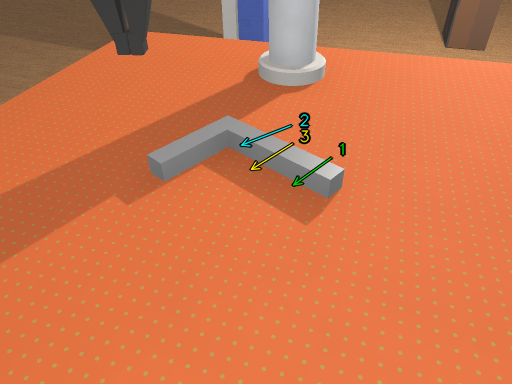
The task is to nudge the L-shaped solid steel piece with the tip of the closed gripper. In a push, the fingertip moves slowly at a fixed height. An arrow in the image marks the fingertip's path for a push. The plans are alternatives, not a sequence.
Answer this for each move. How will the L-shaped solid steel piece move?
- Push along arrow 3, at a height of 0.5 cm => It slides, and turns clockwise by about 25° (seen from above).
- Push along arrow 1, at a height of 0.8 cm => It slides, and turns clockwise by about 25° (seen from above).
